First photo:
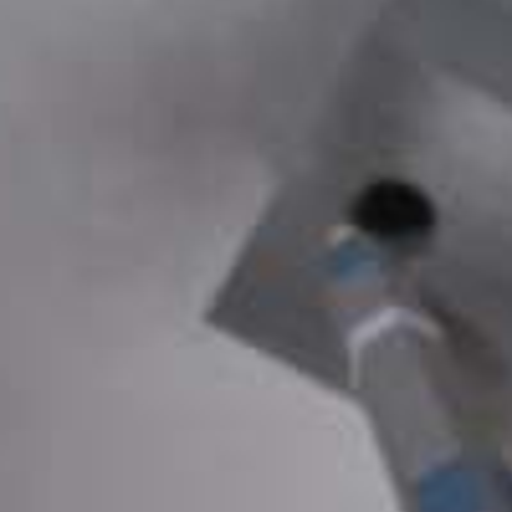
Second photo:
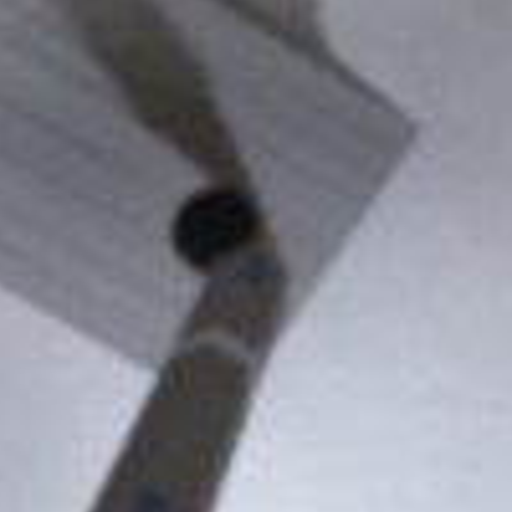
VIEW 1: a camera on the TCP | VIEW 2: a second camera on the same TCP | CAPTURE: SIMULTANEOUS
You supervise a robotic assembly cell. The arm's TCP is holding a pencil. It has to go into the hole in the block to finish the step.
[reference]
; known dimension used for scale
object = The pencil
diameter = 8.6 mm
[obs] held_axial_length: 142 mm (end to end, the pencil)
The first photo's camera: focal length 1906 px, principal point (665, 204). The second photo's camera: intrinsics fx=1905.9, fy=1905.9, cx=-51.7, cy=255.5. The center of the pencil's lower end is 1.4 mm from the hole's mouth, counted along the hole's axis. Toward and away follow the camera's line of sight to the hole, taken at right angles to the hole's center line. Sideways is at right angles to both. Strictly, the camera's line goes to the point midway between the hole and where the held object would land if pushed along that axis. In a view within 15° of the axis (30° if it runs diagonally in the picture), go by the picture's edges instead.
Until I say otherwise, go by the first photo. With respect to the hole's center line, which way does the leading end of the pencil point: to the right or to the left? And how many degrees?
13 degrees left
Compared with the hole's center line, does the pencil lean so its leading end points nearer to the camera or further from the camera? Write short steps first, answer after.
Leading end at (338, 225)
50 mm back along its center line: (403, 371)
If it were straight, that would be at (241, 389)
The difference has a component of 81.6 px nearer to the camera
At about 10.95 px/mm, that's 81.6 / 10.95 = 7.5 mm
Its tail end leans asin(7.5 / 50) = 9° that way, so its leading end points further from the camera
Answer: Further
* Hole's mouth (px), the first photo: (392, 223)
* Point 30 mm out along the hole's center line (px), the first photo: (349, 310)
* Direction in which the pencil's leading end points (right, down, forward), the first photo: [-0.27, -0.24, 0.93]
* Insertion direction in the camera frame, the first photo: [0.00, -0.27, 0.96]
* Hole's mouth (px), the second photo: (217, 231)
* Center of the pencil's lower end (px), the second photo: (271, 236)
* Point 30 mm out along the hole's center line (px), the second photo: (260, 312)
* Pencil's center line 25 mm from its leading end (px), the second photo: (242, 305)
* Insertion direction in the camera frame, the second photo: [0.00, -0.27, 0.96]
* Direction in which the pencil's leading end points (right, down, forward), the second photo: [0.27, -0.28, 0.92]
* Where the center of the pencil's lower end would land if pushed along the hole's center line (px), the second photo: (269, 233)
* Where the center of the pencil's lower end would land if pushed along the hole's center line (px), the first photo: (340, 221)
